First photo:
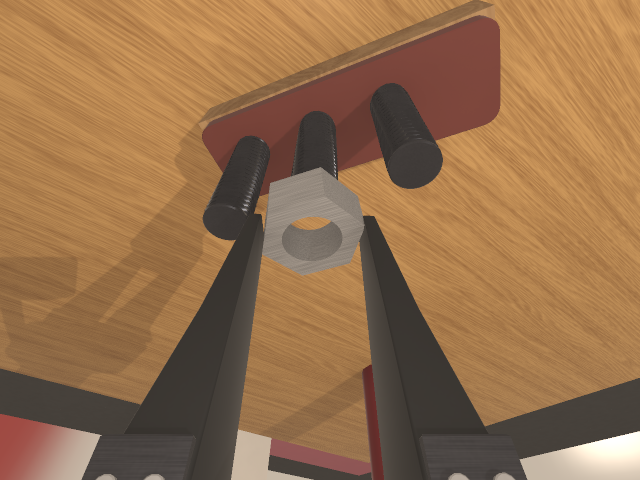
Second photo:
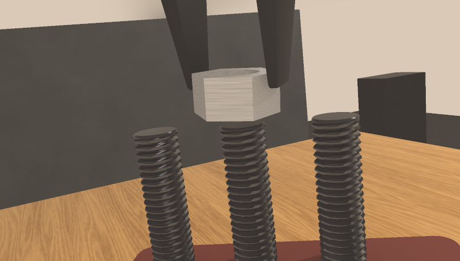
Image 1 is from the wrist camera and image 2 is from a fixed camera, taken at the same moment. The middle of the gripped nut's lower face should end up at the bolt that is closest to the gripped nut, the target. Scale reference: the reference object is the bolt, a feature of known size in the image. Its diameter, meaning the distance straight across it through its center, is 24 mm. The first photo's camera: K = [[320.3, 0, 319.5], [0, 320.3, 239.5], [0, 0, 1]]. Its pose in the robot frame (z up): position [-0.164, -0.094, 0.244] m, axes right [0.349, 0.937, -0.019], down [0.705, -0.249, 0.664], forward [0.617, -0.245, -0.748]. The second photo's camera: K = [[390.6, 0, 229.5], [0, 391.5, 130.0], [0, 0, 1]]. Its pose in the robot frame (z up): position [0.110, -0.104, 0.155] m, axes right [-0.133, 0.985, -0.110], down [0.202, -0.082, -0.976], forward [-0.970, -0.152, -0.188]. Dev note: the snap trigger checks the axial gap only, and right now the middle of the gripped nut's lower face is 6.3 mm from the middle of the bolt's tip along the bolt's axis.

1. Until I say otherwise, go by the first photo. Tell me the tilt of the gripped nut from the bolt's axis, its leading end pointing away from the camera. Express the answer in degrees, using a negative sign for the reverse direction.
-1
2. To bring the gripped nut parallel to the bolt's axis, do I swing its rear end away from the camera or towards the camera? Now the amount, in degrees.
1° towards
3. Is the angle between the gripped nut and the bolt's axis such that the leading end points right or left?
left
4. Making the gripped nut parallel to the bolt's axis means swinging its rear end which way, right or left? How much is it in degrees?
5° left
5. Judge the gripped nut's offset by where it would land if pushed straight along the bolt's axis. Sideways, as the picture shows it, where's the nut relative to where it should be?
Too far left
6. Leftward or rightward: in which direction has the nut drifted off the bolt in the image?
Leftward
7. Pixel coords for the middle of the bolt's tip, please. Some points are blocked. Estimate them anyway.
(313, 197)
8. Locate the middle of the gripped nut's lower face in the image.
(310, 209)
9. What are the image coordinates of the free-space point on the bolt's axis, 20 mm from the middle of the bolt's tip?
(311, 224)
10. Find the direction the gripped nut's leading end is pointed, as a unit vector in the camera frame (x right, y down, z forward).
[-0.07, -0.69, 0.72]
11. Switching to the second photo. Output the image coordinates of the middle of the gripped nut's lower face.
(236, 112)
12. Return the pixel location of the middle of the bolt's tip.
(241, 123)
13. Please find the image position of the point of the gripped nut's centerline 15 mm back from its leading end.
(235, 83)
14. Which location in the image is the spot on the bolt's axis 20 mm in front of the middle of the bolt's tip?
(237, 85)
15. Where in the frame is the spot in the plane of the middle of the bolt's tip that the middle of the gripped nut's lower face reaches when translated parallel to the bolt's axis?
(237, 124)
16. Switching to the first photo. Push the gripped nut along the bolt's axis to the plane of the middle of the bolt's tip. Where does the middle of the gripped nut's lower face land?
(310, 201)
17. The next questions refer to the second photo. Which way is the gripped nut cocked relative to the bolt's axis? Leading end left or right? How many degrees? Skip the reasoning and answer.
4° left
